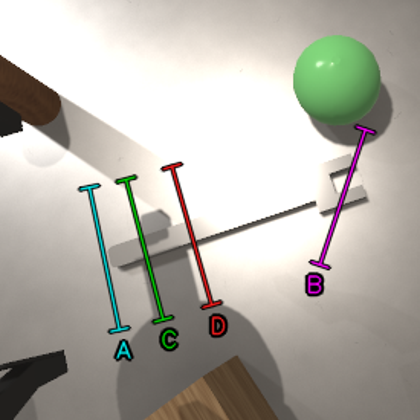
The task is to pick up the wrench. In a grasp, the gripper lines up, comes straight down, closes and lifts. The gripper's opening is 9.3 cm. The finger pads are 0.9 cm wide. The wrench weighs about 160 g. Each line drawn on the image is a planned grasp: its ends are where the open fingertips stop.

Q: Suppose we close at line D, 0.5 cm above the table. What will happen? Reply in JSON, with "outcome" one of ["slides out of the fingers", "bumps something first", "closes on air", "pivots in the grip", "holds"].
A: {"outcome": "holds"}
